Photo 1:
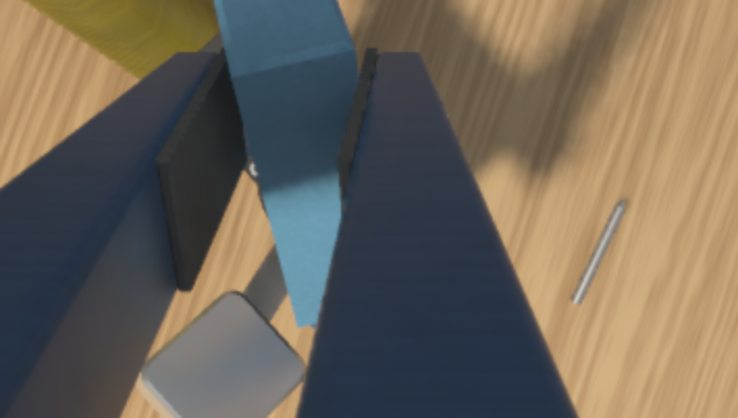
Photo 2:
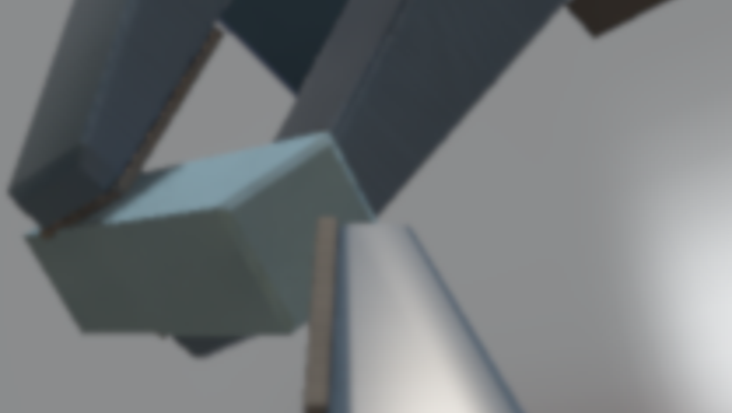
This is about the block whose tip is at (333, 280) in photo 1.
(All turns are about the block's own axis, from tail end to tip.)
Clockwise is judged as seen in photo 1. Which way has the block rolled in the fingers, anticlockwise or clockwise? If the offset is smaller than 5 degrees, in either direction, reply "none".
anticlockwise

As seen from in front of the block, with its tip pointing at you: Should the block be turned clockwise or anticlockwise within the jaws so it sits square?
anticlockwise
